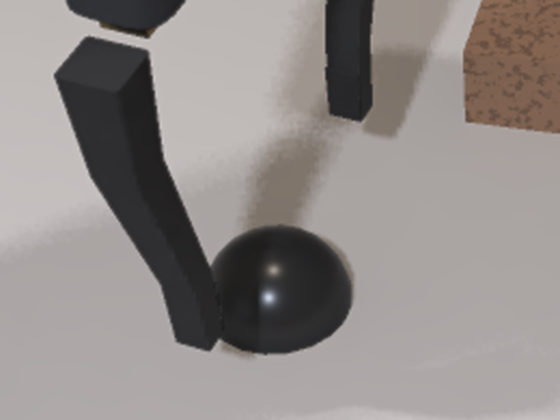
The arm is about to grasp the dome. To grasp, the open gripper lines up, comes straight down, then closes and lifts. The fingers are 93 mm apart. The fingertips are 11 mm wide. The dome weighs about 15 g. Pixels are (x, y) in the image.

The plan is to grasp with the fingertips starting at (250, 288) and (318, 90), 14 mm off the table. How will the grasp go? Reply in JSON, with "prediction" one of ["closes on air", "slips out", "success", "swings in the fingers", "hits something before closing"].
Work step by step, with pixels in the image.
Way in: a finger hits the dome at (264, 276).
Answer: {"prediction": "hits something before closing"}
